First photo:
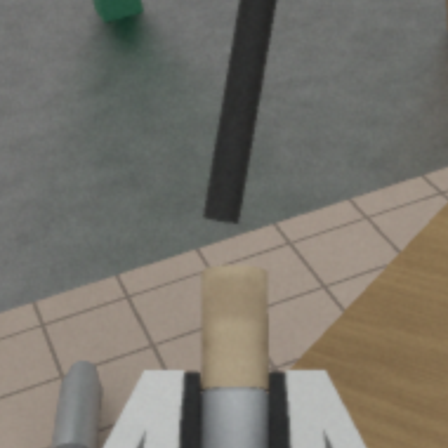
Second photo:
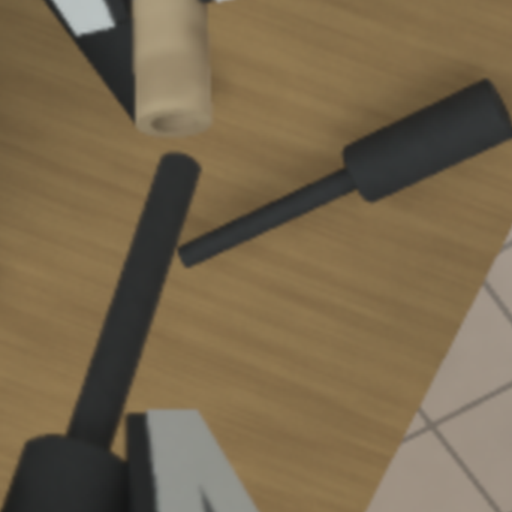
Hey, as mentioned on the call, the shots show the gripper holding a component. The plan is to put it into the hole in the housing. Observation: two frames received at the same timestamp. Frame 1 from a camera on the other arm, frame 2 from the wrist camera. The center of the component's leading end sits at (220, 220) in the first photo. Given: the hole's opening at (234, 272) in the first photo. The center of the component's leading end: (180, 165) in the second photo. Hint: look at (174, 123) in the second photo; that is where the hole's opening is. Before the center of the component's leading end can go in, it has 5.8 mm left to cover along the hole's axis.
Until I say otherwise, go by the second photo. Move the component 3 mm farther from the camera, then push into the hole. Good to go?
Not yet. Swing the component's tail end 17° right and 16° farther from the camera, pivoting on its tip. Then make that move, and slide it straight in.
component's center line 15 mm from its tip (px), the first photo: (242, 94)
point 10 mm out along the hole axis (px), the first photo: (234, 192)
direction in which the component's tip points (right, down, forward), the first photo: [-0.17, 0.98, 0.08]
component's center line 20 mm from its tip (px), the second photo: (124, 333)
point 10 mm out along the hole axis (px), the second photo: (177, 215)
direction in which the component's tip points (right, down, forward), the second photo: [0.31, -0.81, 0.49]
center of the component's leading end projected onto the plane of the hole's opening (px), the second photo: (178, 112)
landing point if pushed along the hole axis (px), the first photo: (220, 267)
